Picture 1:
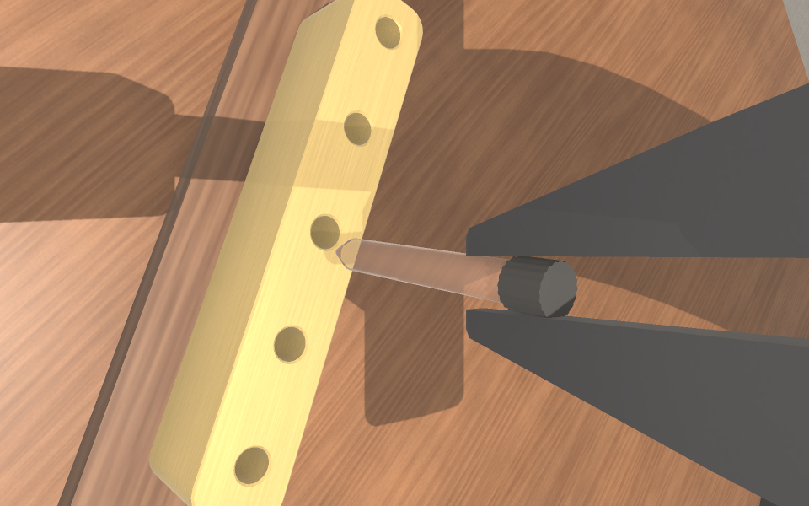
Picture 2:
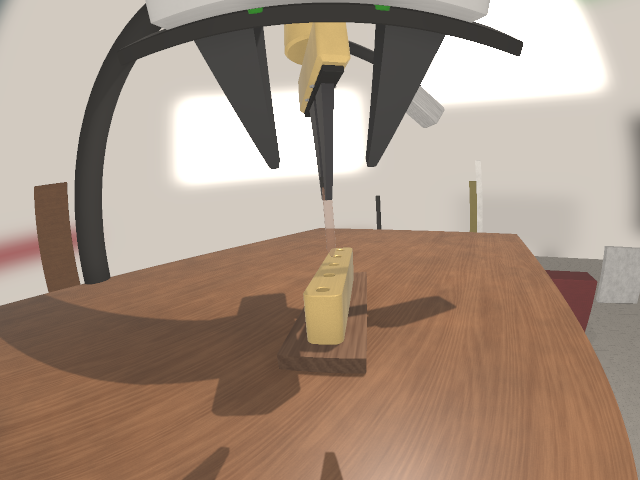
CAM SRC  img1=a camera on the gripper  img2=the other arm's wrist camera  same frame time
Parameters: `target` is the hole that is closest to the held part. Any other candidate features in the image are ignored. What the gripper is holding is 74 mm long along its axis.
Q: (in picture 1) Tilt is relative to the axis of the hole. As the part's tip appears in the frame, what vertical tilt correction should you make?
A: Tip tilted down
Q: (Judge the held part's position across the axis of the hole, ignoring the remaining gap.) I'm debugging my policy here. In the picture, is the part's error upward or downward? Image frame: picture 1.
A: Downward
